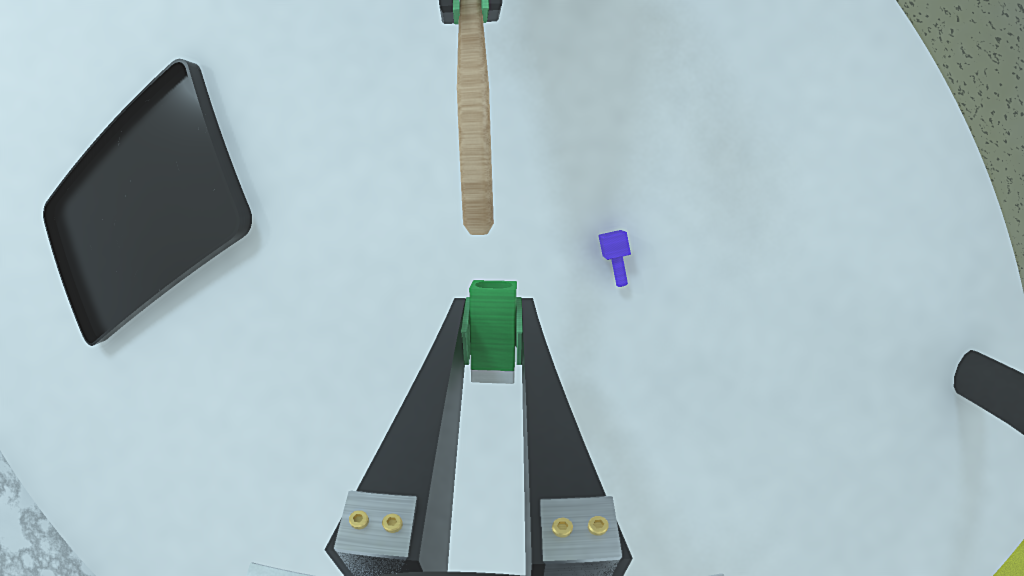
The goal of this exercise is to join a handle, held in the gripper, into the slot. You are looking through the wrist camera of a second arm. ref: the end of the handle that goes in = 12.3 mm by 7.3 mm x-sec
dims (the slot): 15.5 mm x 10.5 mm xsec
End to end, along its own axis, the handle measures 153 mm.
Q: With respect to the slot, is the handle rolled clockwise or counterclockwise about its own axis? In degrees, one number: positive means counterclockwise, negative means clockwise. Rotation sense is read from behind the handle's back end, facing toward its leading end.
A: -4
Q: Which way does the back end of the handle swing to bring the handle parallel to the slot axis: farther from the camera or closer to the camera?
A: Farther
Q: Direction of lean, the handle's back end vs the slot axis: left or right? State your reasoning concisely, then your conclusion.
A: Leading end at (478, 233)
50 mm back along its center line: (473, 106)
If it were straight, that would be at (479, 107)
The difference has a component of 5.8 px left
At about 2.63 px/mm, that's 5.8 / 2.63 = 2.2 mm
Its back end leans asin(2.2 / 50) = 3° that way, so its leading end points right
So: Left
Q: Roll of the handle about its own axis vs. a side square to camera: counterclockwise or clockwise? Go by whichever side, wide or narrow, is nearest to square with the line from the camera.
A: Clockwise
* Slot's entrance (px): (493, 284)
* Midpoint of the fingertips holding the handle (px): (470, 17)
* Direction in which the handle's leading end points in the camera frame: [0.03, 0.93, 0.36]
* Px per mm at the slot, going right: 2.4
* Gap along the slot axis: 22.0 mm
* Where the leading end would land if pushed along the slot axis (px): (479, 286)
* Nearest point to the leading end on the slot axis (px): (493, 232)
